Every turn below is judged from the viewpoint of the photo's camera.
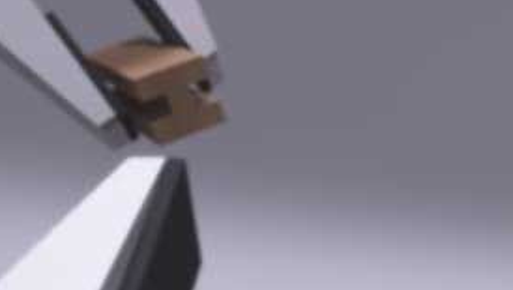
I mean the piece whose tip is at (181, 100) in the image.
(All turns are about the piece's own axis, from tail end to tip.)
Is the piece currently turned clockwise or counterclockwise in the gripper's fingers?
clockwise
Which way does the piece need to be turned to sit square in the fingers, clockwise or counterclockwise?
counterclockwise
